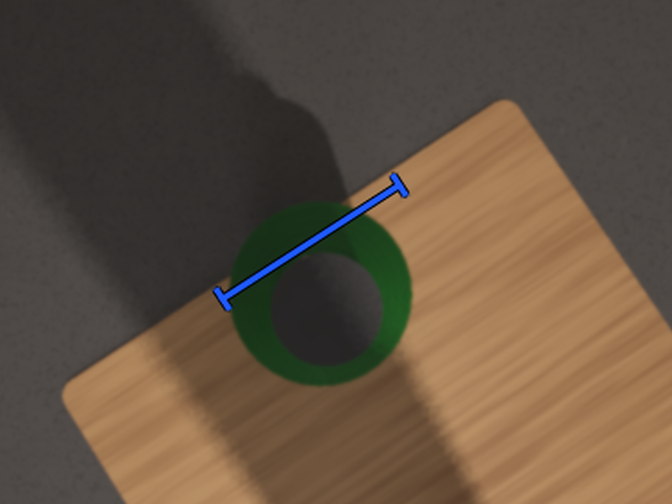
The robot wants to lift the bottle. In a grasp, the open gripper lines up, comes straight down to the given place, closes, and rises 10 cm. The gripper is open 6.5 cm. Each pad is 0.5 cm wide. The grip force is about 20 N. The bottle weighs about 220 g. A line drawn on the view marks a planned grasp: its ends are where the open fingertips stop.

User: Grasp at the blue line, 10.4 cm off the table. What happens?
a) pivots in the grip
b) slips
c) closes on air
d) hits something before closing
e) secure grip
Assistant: b
